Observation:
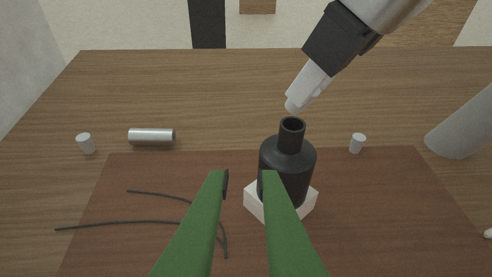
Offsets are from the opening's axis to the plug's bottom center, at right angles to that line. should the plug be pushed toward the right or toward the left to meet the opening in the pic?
toward the right
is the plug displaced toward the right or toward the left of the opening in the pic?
toward the left
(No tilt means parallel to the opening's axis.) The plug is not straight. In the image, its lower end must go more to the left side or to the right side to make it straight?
right
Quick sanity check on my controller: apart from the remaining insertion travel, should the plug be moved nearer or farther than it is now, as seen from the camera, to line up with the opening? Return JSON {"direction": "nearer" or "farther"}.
{"direction": "farther"}
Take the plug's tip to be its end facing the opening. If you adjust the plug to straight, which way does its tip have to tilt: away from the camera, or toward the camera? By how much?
Toward the camera, 13 degrees
